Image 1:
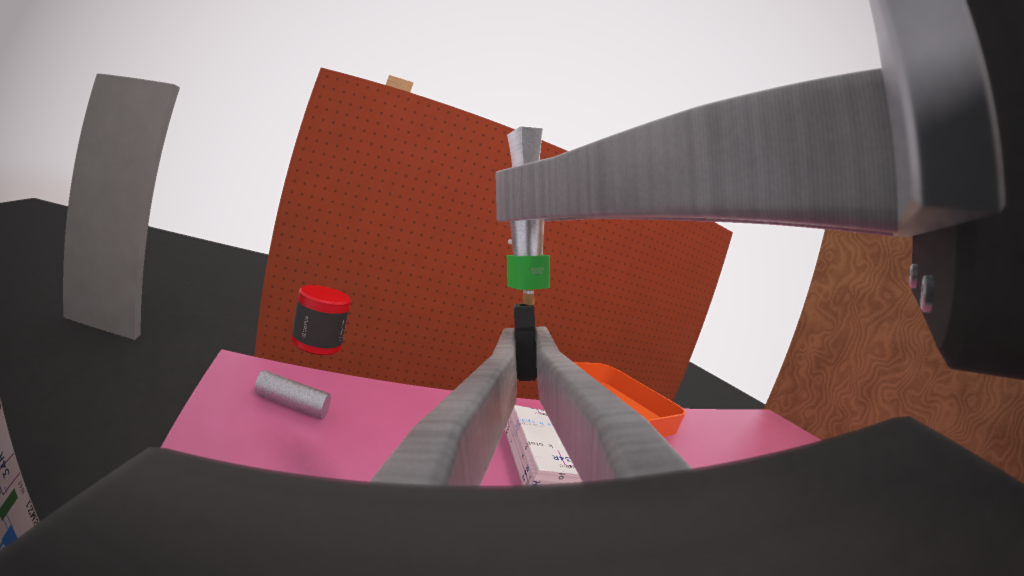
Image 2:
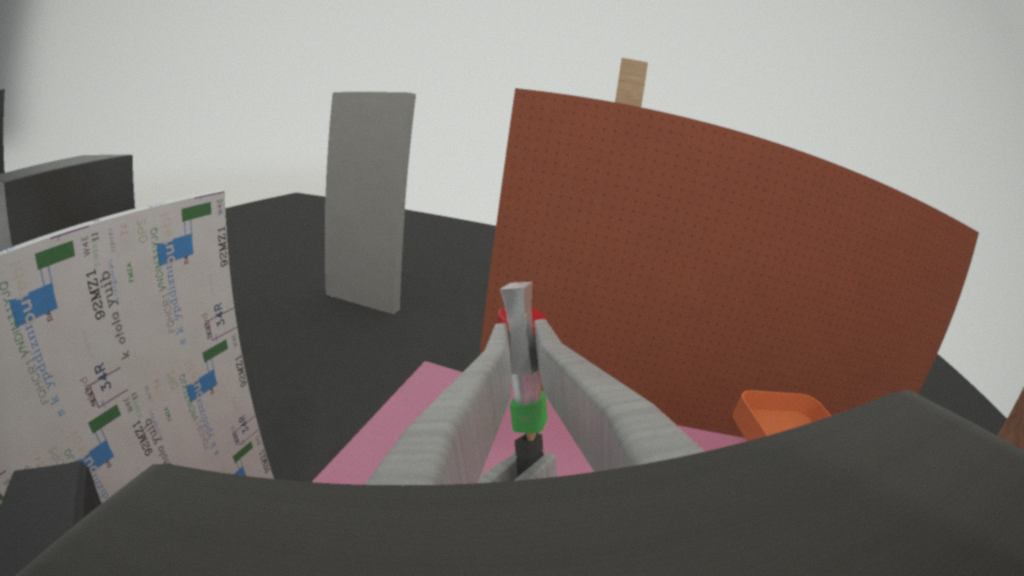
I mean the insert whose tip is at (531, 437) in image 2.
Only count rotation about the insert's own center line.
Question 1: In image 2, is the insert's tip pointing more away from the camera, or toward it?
Away
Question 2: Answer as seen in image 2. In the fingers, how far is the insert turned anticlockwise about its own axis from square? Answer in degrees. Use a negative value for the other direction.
-16.2
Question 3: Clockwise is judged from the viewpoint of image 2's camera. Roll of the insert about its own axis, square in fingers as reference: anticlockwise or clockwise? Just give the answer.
Clockwise
